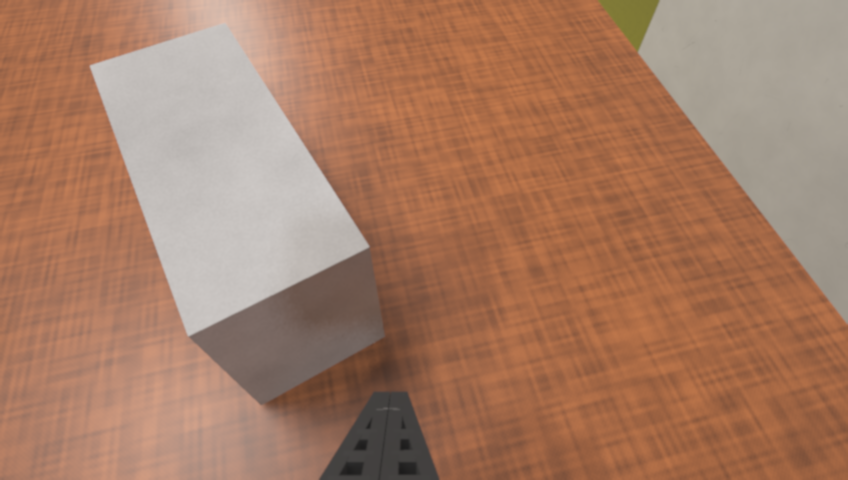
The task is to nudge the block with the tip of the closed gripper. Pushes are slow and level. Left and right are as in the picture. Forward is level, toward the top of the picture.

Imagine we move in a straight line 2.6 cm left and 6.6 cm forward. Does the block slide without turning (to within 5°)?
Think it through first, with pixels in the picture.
The push goes from (390, 402) to (319, 198).
In the picture, it goes mostly up.
The center of mass is at (242, 205). Projected to the push's height, it's at (221, 164).
The push's line passes right of the center of mass.
Pushing up, right of the center of mass, turns it counterclockwise.
Answer: No

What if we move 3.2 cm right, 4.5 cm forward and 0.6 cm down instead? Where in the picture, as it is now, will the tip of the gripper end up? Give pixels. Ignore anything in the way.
(499, 262)

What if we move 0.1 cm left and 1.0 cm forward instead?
(390, 364)

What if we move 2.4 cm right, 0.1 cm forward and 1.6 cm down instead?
(477, 415)

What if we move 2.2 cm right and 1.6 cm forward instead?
(473, 343)

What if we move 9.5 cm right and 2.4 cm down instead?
(715, 423)

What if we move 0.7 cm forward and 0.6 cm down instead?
(393, 380)
